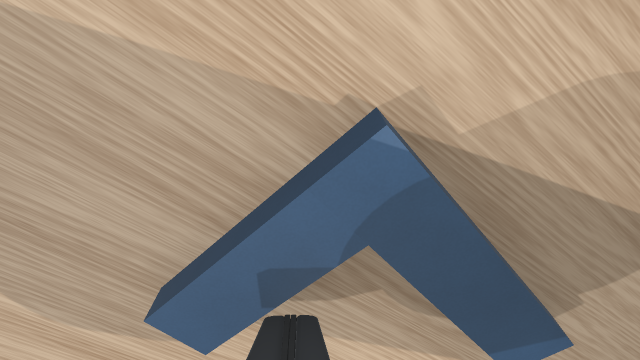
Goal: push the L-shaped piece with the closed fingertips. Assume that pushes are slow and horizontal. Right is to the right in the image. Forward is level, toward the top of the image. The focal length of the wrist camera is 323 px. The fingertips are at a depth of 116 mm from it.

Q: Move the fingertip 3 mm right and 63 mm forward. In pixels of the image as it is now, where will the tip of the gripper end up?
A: [291, 161]

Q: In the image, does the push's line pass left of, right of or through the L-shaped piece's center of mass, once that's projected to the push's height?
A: Left of it

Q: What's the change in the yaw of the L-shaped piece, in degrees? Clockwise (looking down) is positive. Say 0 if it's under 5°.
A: 42

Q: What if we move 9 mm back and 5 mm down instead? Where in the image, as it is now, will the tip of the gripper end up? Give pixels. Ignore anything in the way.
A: [293, 323]
